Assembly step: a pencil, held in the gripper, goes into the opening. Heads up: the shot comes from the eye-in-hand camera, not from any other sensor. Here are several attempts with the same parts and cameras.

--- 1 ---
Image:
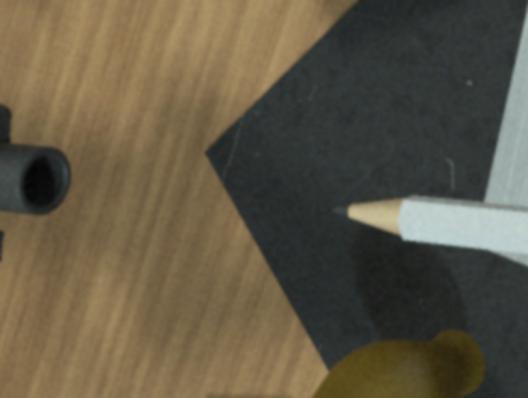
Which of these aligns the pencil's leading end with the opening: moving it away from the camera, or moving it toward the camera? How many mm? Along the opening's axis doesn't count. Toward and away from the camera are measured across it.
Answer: toward, 2.4 mm
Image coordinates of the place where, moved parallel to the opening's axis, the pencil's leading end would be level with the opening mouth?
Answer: [56, 178]

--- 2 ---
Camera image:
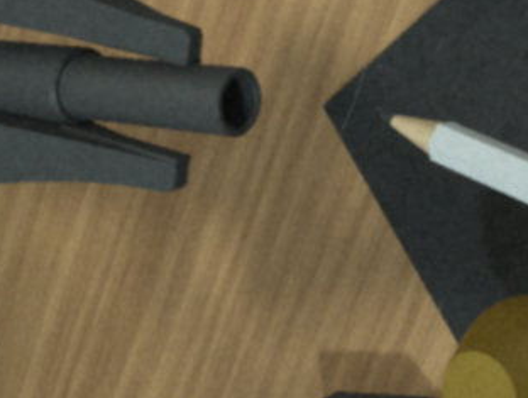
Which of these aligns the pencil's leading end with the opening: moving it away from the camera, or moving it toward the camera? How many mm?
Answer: toward, 4.0 mm
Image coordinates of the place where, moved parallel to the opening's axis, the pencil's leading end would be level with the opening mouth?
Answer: [254, 101]

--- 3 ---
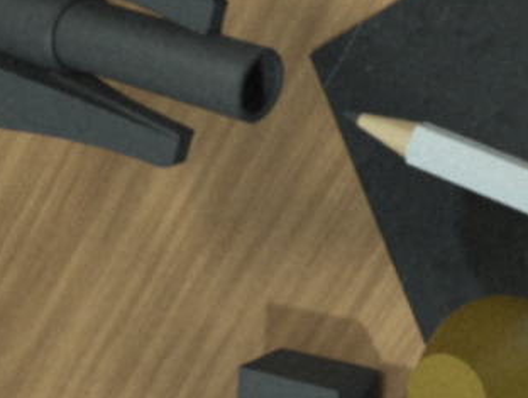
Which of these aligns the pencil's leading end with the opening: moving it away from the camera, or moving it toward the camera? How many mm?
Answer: toward, 4.6 mm
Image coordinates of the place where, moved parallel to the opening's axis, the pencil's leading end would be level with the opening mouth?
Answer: [275, 92]

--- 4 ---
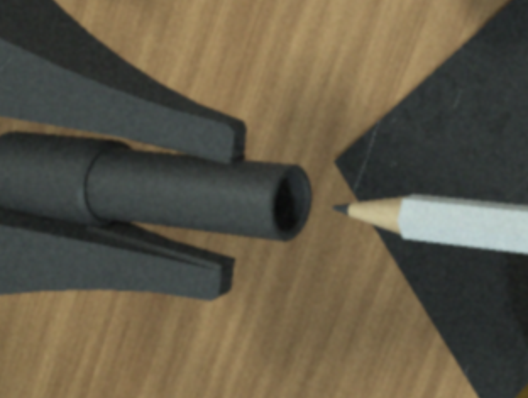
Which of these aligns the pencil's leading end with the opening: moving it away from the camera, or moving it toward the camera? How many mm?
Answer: 0.0 mm
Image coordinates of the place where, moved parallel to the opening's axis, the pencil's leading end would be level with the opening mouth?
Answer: [292, 203]

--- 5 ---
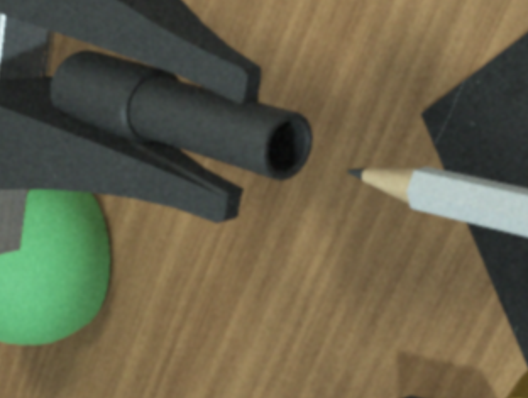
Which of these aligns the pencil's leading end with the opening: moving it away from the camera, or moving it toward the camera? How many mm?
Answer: away, 4.7 mm
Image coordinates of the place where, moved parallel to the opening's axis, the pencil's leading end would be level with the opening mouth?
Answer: [270, 147]

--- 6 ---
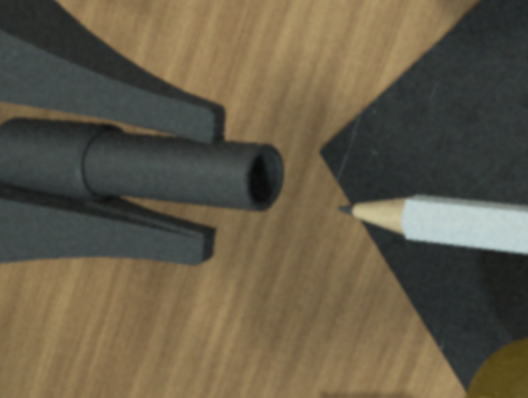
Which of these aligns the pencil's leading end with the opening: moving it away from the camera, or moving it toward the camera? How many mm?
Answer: away, 13.2 mm
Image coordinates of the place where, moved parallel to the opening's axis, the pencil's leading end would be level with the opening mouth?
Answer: [220, 195]

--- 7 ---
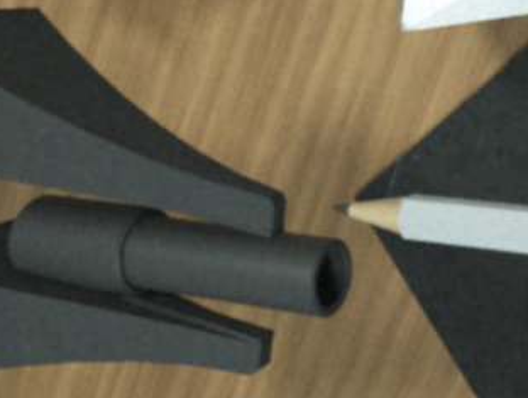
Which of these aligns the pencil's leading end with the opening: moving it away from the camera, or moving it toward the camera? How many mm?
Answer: away, 4.0 mm
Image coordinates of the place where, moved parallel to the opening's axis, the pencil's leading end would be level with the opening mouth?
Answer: [332, 207]
